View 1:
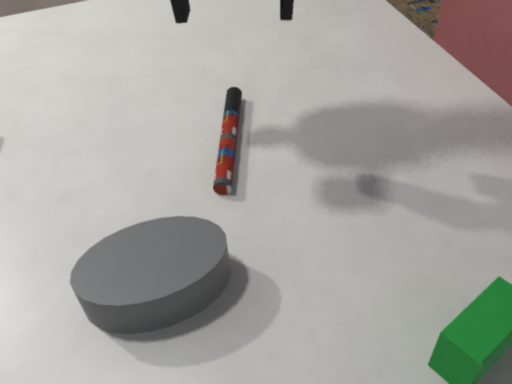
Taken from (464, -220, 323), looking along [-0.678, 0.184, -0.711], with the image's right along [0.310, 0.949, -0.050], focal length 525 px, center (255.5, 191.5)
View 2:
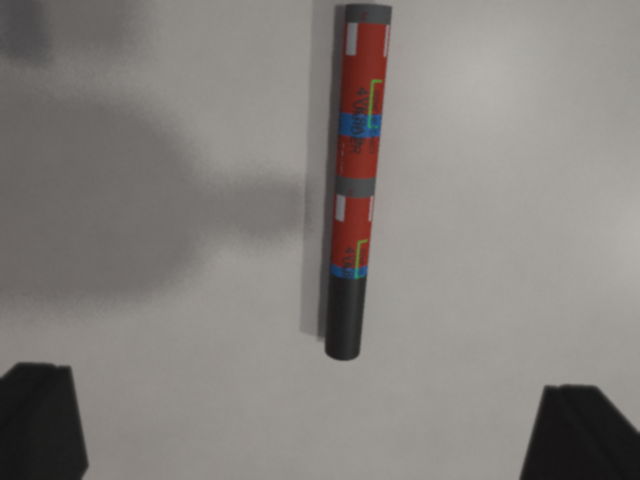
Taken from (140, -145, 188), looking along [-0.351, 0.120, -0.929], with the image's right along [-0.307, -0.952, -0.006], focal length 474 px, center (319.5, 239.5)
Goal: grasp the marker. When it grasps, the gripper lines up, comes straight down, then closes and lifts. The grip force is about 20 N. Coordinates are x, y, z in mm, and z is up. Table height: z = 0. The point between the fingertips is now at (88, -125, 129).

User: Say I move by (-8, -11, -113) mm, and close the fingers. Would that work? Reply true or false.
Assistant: false
